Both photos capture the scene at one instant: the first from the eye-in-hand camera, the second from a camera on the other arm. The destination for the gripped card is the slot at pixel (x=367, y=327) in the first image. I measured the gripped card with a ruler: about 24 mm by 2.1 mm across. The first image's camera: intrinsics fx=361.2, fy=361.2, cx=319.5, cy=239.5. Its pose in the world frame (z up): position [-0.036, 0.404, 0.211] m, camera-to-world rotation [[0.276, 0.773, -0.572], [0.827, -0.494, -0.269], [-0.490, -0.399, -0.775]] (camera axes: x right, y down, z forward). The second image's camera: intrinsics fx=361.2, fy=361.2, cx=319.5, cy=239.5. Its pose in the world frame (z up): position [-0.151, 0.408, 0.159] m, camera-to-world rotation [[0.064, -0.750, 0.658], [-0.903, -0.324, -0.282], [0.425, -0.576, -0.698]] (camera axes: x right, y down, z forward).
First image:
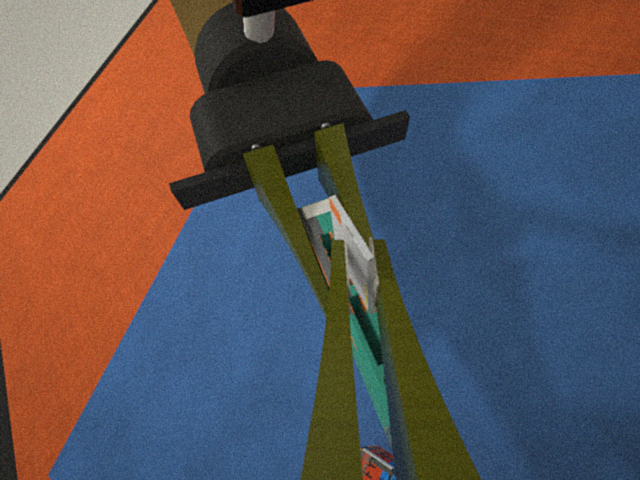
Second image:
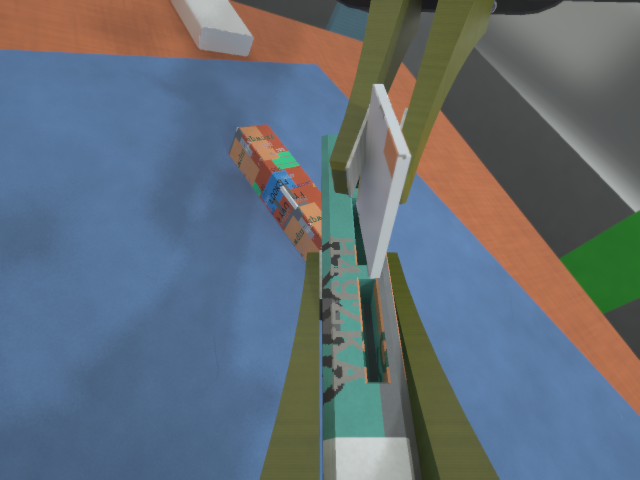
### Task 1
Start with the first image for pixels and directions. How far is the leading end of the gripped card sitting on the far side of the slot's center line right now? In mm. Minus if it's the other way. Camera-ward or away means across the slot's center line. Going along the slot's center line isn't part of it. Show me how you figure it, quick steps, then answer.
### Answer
The first image: leading end at (354, 279), slot at (367, 327)
The second image: leading end at (366, 238), slot at (362, 227)
Let g be the gap along the axis, d the offset away from the first image's camera, and s the offset to the right in the first image
s ≈ -4.7 mm
In the first image it looks 15.6 mm out along the axis: 0.36 g + 0.93 d + 0.05 s = 15.6
In the second image it looks -2.3 mm out along the axis: 0.69 g - 0.7 d + 0.18 s = -2.3
Solving: g = 10.9 mm, d = 12.8 mm
So: 12.8
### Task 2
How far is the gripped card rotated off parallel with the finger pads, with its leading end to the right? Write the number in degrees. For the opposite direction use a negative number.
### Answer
5
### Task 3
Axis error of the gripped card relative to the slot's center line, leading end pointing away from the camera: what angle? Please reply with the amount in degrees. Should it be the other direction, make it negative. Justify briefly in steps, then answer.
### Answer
If it were straight, the gripped card would be seen about 29° from end-on
It's seen about 27° from end-on
Its rear end leans 29 - 27 = 2° nearer to the camera, so its leading end points further from the camera
So: 2
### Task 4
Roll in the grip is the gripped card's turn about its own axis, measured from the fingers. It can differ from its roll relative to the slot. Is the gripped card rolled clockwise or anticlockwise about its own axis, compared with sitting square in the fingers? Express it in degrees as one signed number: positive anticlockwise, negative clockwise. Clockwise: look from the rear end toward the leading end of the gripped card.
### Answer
23
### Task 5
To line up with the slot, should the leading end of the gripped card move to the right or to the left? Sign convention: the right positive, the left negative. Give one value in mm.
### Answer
4.7
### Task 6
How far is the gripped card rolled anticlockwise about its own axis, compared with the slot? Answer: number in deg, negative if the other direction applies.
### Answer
4
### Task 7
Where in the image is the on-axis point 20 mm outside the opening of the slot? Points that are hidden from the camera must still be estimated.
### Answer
(368, 302)
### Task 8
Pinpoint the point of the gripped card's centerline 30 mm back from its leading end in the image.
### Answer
(350, 229)
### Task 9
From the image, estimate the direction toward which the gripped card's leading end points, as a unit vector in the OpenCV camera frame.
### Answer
[0.12, 0.55, 0.83]
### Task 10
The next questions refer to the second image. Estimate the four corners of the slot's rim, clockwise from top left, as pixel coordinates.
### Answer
(351, 196), (365, 196), (374, 263), (357, 263)
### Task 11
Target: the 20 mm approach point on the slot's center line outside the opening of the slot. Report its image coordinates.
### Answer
(369, 171)
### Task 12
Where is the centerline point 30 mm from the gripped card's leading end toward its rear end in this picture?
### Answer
(387, 125)
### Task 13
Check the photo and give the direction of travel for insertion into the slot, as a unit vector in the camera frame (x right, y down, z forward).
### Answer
[0.00, 0.66, 0.75]
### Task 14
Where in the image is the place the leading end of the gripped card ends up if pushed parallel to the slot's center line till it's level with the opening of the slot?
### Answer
(362, 265)
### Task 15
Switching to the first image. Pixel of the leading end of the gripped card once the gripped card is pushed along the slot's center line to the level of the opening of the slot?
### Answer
(354, 293)
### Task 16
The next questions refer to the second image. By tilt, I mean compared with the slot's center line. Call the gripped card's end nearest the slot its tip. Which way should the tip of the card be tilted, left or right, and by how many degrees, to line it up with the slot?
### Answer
Right, 2 degrees
